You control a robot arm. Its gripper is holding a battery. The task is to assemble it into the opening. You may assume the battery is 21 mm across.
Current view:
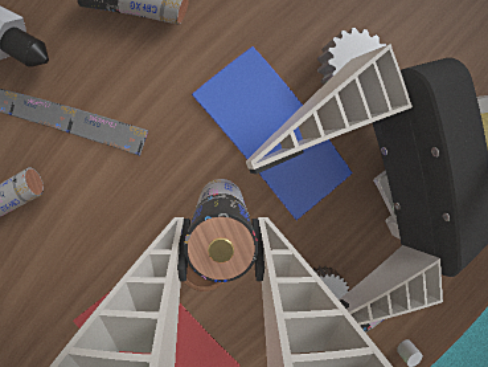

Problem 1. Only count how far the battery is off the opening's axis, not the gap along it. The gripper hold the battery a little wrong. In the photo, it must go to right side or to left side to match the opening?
Left side
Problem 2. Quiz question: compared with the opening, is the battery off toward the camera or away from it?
Toward it
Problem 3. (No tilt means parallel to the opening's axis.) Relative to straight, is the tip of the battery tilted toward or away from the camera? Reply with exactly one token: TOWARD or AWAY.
TOWARD
